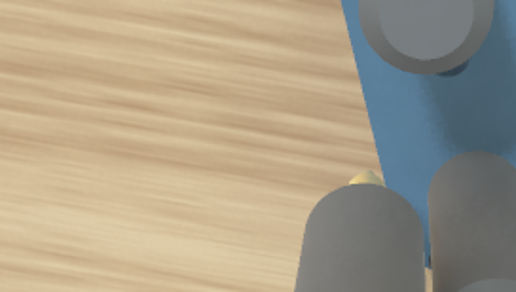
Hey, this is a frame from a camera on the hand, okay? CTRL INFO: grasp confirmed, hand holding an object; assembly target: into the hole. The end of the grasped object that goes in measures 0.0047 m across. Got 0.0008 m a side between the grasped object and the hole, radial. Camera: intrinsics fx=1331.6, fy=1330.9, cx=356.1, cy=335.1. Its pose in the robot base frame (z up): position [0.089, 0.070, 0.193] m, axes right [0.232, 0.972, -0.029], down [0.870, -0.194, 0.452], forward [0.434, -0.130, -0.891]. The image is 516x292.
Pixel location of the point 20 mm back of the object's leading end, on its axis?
(364, 235)

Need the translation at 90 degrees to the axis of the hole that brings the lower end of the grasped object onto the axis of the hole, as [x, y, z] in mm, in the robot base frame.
[-6.2, 11.8, 0.0]

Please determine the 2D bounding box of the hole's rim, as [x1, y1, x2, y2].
[423, 30, 471, 77]

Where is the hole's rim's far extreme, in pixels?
(447, 77)

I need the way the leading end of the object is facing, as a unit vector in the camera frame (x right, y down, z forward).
[0.03, -0.45, 0.89]

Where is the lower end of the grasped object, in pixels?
(367, 171)

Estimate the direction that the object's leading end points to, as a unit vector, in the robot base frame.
[0.00, 0.00, -1.00]

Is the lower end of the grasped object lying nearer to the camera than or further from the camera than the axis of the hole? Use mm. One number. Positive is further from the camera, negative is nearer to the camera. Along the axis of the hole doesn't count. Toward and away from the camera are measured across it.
8

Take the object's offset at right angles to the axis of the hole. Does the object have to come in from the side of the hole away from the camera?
Yes

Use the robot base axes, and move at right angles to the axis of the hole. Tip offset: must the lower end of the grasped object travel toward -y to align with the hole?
no

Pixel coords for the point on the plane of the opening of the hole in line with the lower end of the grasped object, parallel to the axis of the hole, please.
(371, 117)

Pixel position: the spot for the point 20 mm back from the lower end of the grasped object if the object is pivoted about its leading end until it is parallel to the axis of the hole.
(364, 235)

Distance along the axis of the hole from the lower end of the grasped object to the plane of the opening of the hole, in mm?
22 mm

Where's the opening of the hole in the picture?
(447, 53)
